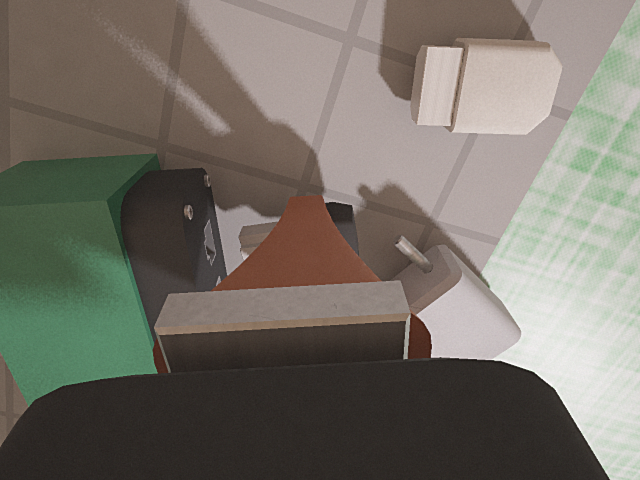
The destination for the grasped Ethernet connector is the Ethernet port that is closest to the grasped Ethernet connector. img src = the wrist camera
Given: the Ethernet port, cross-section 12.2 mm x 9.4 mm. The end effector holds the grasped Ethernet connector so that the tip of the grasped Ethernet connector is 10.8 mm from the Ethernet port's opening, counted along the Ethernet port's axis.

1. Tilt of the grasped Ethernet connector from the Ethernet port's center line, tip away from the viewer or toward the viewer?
Away
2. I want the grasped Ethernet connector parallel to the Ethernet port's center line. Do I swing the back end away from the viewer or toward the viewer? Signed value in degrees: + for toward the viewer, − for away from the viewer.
-8
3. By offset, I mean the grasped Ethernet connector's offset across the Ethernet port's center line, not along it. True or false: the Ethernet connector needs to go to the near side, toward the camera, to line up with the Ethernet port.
True
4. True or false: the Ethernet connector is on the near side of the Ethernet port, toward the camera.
False
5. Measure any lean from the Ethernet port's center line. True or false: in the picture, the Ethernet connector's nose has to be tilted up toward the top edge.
True
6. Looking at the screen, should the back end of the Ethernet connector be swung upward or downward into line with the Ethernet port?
downward
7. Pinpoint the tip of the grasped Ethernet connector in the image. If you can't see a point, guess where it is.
(244, 246)
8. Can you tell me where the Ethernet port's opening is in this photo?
(210, 242)
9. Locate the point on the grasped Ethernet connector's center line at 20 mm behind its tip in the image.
(303, 238)
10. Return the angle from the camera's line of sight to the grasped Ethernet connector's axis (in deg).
72
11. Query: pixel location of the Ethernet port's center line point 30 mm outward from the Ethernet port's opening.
(301, 236)
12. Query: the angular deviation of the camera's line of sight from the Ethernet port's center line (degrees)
76
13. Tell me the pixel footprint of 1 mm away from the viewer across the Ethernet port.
0.8
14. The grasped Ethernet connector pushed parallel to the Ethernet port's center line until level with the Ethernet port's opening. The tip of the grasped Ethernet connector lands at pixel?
(212, 248)
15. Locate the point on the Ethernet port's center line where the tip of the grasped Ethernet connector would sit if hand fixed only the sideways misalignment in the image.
(243, 240)
